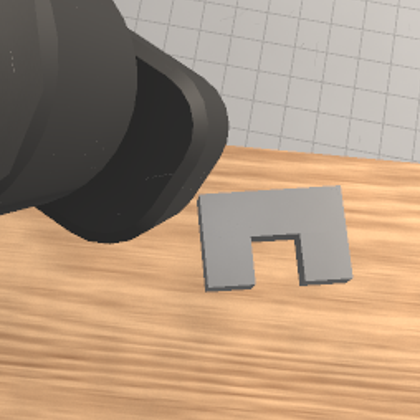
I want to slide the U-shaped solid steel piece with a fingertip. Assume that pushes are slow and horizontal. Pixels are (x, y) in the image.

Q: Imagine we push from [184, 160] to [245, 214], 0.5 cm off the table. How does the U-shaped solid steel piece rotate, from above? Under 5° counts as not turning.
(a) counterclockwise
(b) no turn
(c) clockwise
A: a
